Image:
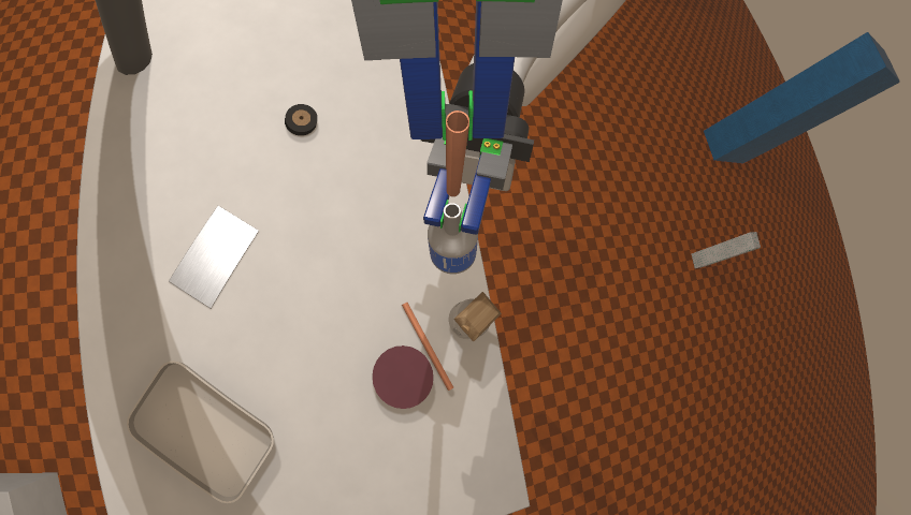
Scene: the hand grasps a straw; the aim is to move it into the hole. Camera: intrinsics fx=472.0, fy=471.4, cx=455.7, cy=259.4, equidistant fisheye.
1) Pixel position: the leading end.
x=453, y=190

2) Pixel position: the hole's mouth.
x=452, y=210

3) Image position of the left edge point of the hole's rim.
x=445, y=210

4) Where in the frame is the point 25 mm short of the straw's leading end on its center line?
x=453, y=182

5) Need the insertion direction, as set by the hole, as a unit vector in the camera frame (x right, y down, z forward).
[0.00, 0.36, 0.93]

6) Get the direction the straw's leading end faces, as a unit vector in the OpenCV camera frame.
[-0.02, 0.05, 1.00]

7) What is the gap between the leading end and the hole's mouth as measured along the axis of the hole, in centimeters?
2.78

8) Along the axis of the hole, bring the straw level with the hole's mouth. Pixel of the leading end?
x=453, y=208

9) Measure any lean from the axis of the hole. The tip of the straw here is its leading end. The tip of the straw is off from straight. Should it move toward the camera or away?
toward

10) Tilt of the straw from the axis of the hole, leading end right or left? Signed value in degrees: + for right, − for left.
-0.9

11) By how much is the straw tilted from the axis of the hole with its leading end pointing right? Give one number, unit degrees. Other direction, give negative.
-0.9

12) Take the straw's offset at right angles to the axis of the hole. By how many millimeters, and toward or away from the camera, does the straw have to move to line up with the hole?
1.5 mm toward the camera.

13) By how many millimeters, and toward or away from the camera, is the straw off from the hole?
1.5 mm away from the camera.
